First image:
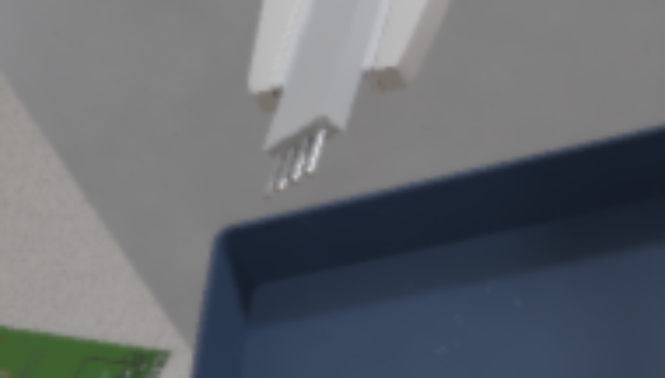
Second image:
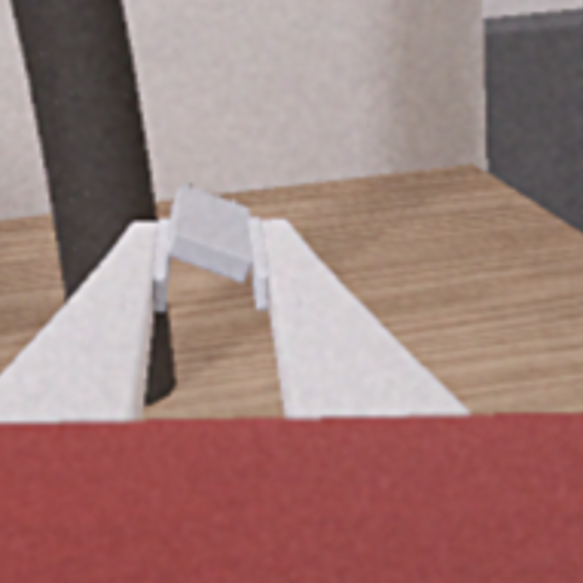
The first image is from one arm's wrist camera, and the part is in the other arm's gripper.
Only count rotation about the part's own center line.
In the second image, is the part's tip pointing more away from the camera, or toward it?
away
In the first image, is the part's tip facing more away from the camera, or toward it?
toward
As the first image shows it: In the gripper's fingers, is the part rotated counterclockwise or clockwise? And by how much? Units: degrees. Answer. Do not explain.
counterclockwise, 22 degrees
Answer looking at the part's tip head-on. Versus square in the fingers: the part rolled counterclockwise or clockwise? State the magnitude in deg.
counterclockwise, 22 degrees
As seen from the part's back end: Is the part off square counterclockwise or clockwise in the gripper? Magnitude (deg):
clockwise, 22 degrees
